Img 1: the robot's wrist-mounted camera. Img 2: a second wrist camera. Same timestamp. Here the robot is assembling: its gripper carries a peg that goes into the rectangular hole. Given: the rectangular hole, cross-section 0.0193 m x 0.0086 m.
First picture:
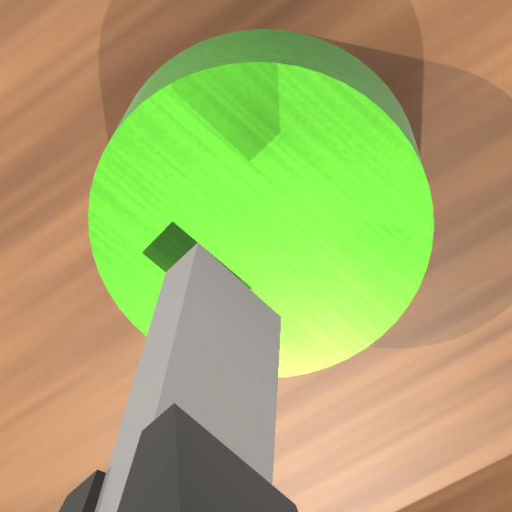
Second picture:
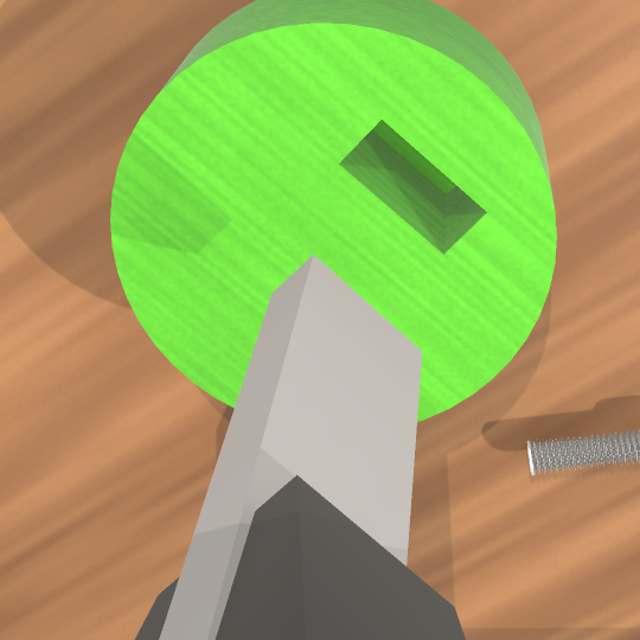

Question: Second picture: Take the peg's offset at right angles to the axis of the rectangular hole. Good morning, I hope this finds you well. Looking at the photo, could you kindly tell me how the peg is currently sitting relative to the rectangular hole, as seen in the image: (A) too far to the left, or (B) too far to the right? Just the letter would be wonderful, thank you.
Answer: A

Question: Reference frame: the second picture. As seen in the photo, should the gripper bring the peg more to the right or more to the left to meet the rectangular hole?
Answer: It should bring it more to the right.

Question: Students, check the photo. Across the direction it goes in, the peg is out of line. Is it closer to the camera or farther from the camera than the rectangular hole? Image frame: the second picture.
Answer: Farther

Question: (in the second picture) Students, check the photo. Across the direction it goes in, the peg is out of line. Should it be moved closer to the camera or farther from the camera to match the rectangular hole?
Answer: Closer

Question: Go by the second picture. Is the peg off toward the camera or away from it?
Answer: away

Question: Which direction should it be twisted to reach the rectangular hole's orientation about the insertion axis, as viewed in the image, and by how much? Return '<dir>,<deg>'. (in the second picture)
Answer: counterclockwise,2
